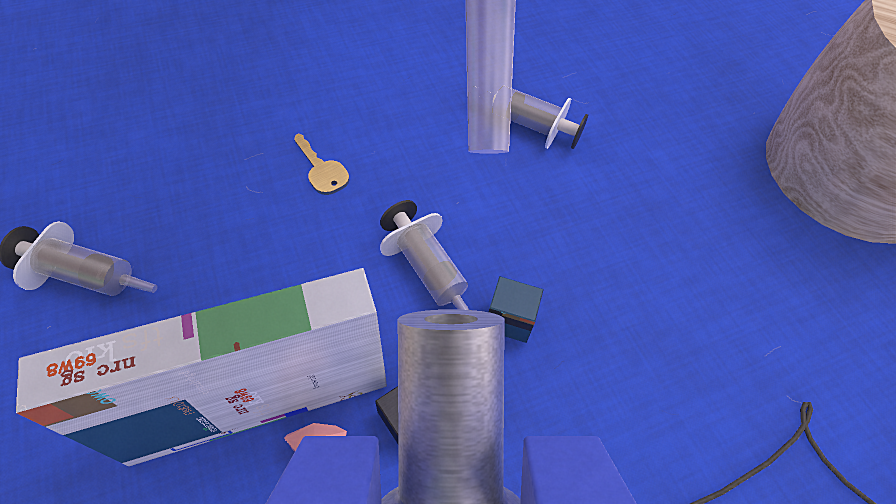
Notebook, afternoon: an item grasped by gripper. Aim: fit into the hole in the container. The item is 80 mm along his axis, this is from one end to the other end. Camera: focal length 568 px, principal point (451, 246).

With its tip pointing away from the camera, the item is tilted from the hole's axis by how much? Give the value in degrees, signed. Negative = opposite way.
0
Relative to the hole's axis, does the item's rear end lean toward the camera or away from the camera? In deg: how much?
0°
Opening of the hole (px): (451, 318)
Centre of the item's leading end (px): (488, 151)
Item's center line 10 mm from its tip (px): (489, 57)
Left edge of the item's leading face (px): (468, 151)
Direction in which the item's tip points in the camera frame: [-0.01, 1.00, 0.07]
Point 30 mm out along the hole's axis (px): (451, 37)
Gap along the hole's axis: 18.2 mm
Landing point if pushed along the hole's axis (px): (487, 316)
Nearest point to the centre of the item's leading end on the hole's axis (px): (451, 150)
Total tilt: 1°
